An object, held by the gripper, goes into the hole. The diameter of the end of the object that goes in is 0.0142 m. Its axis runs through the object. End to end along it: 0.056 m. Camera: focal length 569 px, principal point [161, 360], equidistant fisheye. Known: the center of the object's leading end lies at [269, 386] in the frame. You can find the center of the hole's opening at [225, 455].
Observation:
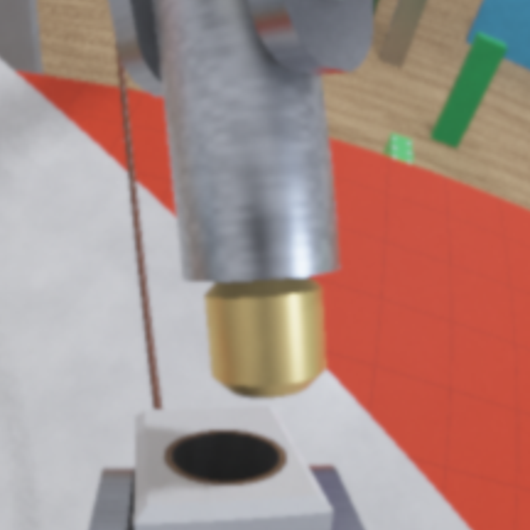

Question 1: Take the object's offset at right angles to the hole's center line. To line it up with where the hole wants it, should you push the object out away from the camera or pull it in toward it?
Push out

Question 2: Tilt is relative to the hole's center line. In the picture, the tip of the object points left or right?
right

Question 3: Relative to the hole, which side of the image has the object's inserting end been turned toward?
Right

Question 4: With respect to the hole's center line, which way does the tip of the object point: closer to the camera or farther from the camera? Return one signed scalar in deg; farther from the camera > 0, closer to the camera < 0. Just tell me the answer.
-4

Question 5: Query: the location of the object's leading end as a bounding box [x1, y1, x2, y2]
[229, 376, 308, 398]

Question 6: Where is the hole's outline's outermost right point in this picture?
[280, 456]

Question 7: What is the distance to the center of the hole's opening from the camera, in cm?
7.5 cm

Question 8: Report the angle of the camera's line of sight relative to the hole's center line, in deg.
63

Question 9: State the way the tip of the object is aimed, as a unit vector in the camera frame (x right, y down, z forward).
[0.10, 0.97, 0.21]

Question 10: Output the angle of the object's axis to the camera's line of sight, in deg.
74

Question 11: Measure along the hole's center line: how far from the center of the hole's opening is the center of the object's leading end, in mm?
10 mm

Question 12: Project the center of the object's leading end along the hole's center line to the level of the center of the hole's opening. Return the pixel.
[265, 460]

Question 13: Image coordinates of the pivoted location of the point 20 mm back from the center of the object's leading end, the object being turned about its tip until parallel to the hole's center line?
[273, 222]

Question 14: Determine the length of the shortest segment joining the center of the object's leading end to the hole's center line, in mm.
5
